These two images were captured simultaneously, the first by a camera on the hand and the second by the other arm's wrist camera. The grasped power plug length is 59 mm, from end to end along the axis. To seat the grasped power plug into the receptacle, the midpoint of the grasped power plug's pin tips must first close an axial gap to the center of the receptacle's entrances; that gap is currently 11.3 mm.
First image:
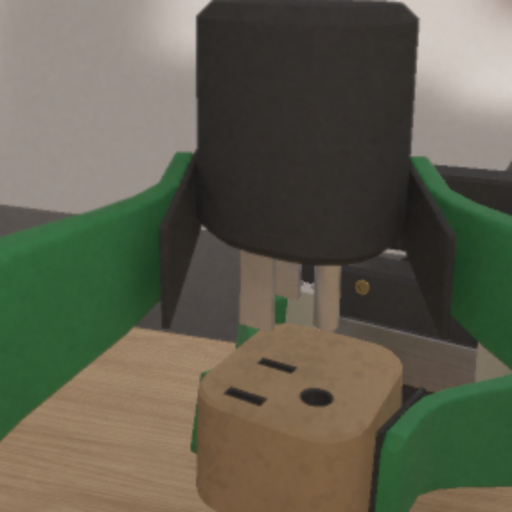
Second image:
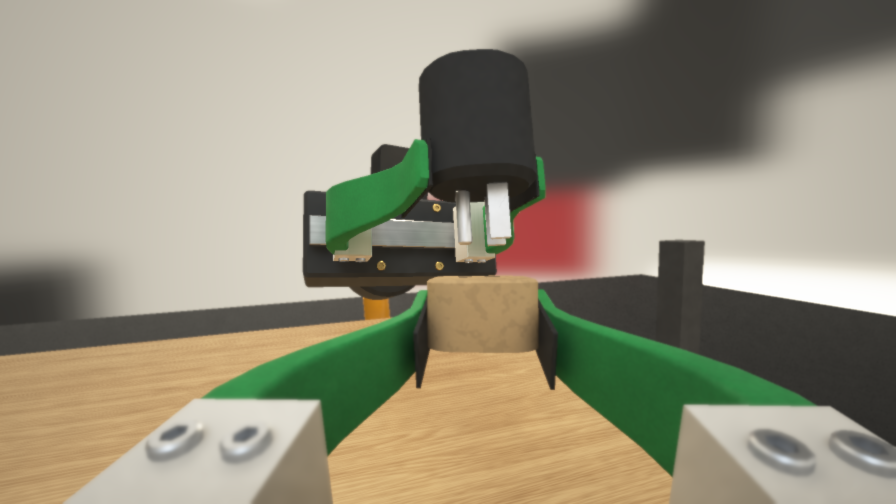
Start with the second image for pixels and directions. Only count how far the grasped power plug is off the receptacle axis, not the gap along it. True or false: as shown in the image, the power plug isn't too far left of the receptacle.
True
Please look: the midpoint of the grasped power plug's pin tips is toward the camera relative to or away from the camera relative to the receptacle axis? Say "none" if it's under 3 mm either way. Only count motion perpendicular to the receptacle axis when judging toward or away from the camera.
Toward
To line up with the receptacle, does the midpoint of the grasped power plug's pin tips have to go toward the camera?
No
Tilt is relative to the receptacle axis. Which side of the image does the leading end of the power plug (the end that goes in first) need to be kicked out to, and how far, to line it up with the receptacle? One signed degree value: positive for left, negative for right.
3°
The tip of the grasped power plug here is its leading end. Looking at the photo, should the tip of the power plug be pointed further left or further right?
It should be pointed further left.
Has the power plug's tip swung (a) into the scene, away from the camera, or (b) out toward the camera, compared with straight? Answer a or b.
b
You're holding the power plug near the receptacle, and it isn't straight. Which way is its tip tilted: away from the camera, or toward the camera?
toward
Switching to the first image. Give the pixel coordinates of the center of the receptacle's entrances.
(286, 387)
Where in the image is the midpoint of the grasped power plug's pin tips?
(296, 317)
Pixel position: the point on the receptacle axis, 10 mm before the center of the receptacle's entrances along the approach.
(288, 334)
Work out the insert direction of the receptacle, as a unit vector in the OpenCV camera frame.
[-0.02, 1.00, 0.07]
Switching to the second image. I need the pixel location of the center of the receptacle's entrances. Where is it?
(481, 276)
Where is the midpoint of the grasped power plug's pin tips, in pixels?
(483, 243)
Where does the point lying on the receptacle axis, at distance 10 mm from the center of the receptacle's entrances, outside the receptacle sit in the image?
(481, 247)
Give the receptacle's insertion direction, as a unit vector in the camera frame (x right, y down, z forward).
[0.01, 1.00, 0.00]
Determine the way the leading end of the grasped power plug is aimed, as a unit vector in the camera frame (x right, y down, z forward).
[0.05, 0.99, -0.13]
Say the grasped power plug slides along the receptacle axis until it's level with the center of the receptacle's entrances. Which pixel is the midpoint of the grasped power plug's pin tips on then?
(483, 277)
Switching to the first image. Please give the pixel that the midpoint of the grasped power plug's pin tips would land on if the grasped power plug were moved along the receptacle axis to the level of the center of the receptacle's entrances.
(294, 375)
